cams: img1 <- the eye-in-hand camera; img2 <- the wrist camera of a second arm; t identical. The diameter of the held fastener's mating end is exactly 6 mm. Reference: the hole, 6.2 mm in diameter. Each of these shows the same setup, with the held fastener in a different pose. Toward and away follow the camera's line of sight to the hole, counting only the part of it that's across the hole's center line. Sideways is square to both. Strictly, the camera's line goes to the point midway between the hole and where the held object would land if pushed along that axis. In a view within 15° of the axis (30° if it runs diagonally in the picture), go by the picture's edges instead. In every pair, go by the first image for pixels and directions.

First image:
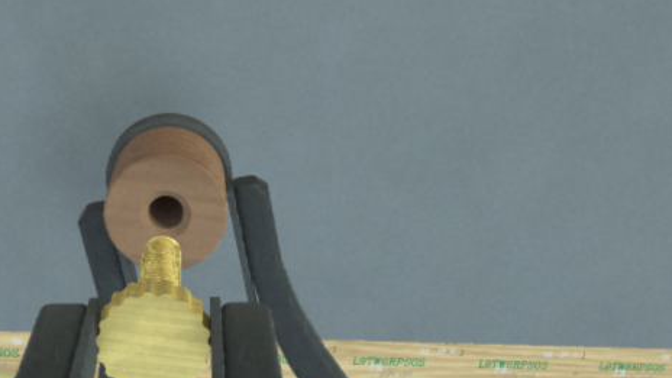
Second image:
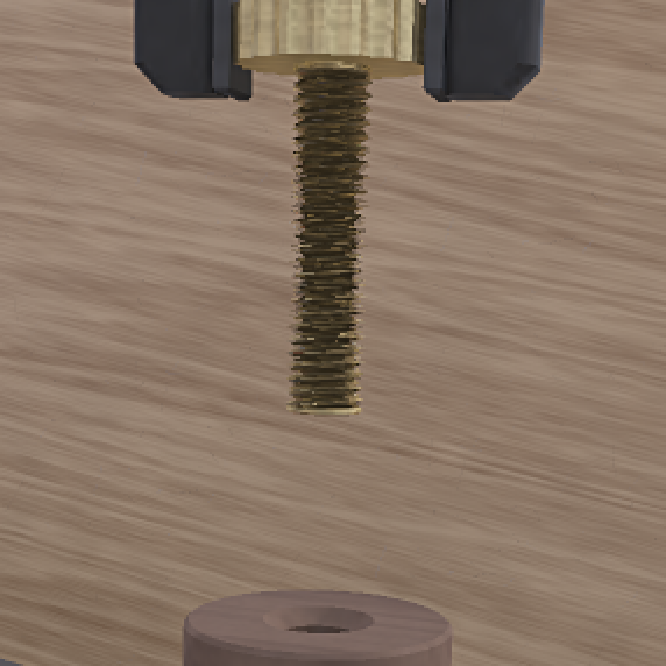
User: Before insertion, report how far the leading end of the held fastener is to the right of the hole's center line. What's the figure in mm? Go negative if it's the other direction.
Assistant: 0

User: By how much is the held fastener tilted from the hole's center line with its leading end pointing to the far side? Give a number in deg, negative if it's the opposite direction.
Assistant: 0

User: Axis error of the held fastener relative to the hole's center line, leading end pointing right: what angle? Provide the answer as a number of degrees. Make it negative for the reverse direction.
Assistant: 0
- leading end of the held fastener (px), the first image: [162, 252]
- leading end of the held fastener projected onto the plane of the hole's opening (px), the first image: [165, 215]
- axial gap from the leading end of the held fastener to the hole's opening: 16 mm

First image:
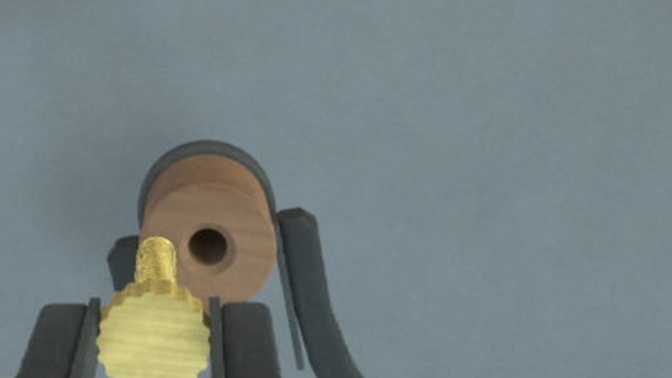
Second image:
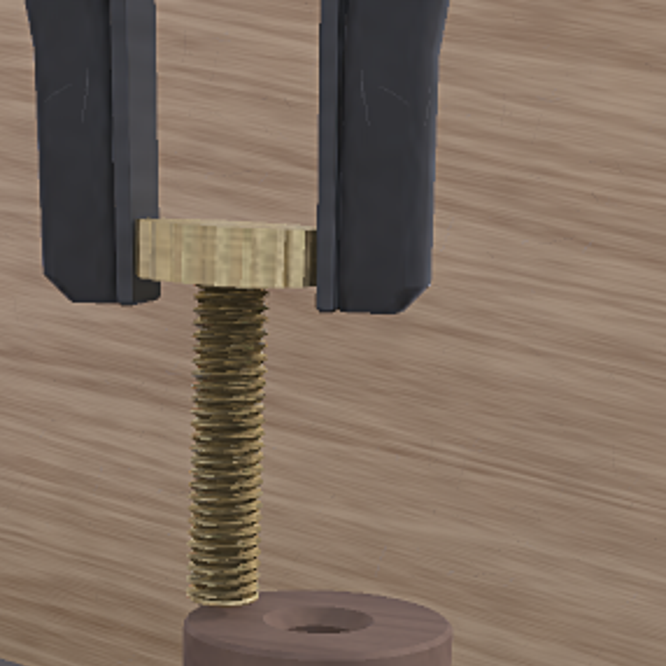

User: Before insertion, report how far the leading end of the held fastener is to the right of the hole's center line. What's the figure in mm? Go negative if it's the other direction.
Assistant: -8

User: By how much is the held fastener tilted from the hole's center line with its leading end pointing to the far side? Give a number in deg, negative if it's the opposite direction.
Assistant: -2

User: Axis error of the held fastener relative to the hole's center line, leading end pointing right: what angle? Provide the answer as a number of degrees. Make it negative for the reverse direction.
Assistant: -2
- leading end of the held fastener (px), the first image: [156, 253]
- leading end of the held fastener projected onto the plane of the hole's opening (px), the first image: [156, 251]
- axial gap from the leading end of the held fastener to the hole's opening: 1 mm

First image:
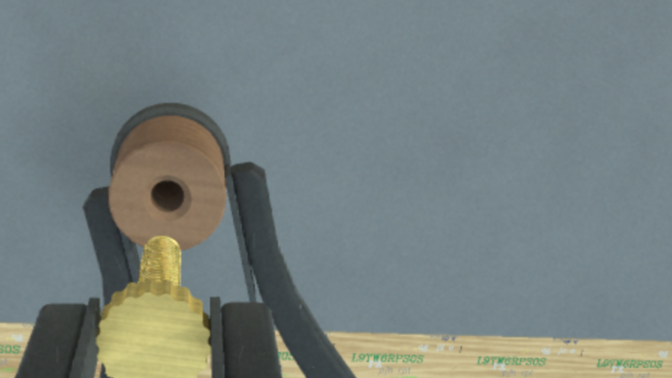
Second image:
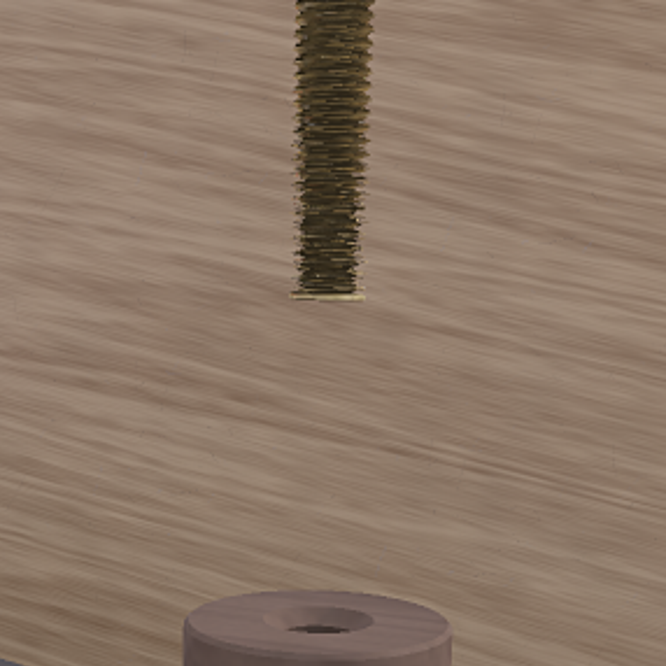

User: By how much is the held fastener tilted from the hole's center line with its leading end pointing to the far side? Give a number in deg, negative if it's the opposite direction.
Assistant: 0

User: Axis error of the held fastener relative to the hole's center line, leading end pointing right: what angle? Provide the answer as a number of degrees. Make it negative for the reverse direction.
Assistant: 0
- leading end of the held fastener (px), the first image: [162, 252]
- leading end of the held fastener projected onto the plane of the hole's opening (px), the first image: [167, 198]
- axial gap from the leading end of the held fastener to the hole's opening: 25 mm

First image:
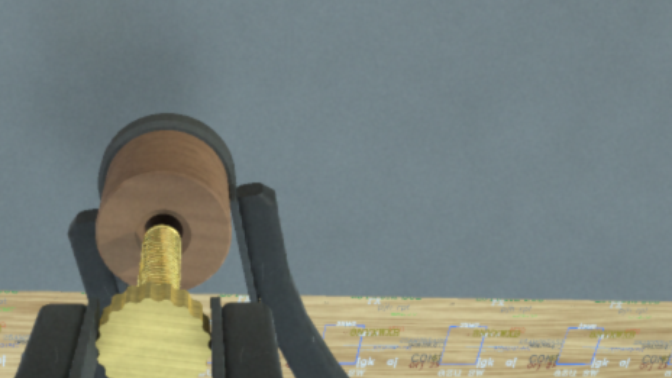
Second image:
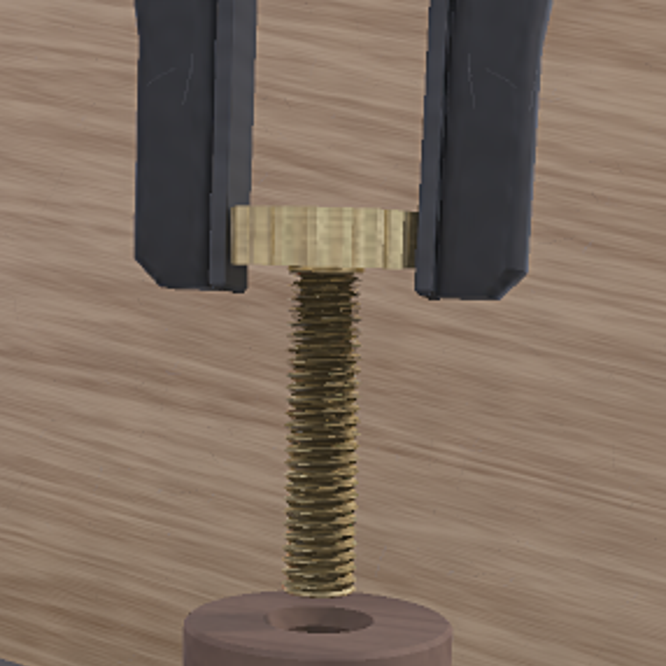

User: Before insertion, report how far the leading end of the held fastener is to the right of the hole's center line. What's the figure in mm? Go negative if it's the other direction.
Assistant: 0

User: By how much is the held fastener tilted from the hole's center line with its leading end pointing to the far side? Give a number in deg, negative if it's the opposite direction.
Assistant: 0

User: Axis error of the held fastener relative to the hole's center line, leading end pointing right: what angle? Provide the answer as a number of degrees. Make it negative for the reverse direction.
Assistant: 0
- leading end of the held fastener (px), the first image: [162, 241]
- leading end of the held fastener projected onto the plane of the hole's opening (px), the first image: [162, 234]
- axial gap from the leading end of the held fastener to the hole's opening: 2 mm

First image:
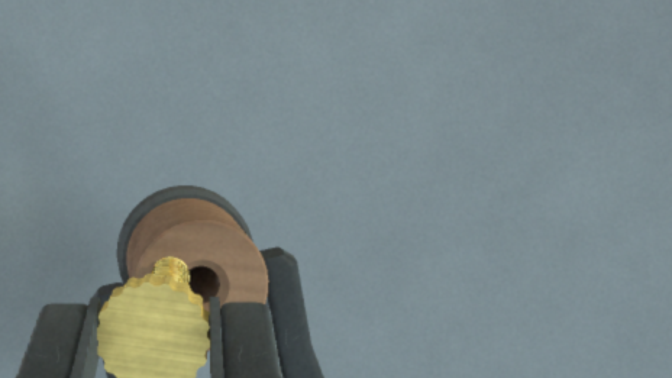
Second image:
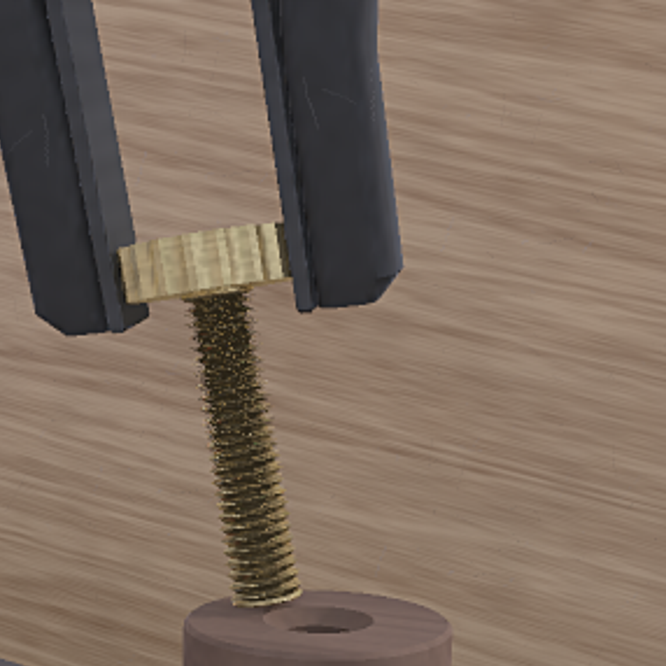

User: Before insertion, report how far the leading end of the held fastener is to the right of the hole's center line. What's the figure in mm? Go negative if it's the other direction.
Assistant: -4

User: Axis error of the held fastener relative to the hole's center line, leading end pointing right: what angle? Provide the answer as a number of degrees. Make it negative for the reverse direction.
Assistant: +10
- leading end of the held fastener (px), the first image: [170, 274]
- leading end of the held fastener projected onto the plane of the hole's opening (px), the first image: [170, 273]
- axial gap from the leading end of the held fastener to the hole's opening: 1 mm

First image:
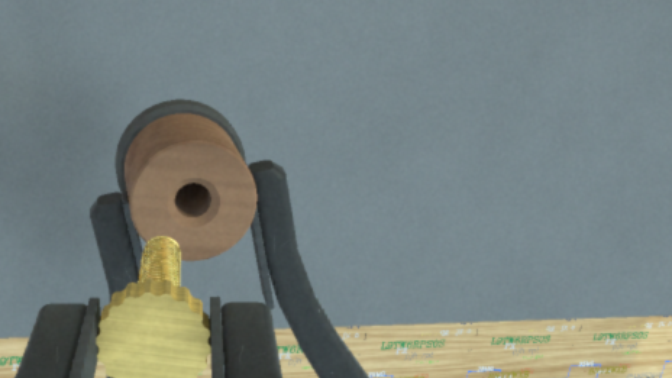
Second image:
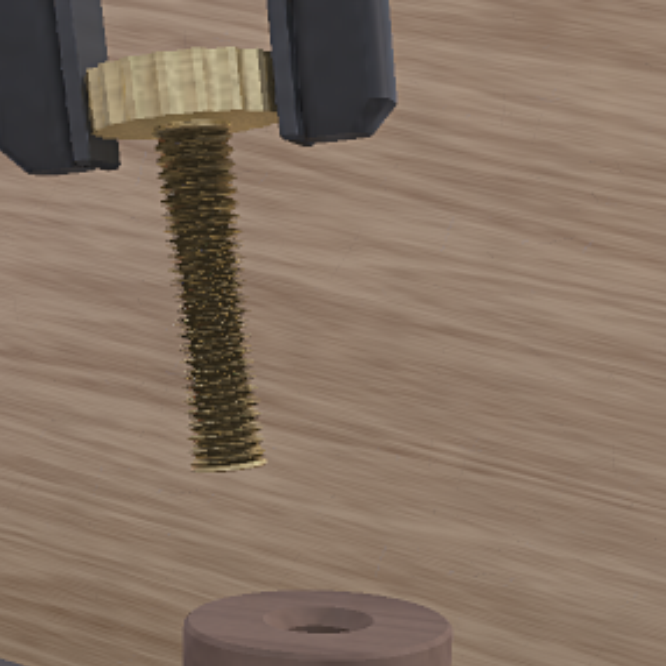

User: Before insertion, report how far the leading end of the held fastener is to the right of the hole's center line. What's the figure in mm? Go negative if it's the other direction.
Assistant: -7

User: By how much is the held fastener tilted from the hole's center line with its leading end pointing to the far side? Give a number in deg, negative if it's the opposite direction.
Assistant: +2

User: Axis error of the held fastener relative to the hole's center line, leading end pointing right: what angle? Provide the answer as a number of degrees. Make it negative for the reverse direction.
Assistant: +7
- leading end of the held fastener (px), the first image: [162, 252]
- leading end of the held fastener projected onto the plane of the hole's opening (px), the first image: [155, 224]
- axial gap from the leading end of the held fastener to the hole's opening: 12 mm
